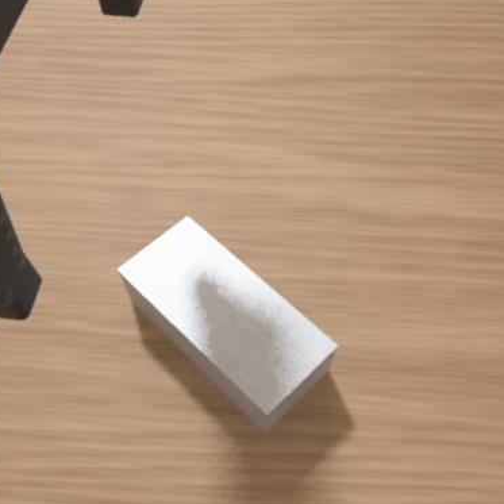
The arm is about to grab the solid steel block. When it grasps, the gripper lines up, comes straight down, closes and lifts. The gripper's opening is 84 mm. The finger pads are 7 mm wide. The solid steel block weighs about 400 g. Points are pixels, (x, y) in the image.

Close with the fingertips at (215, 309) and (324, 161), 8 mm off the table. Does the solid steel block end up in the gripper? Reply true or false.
false
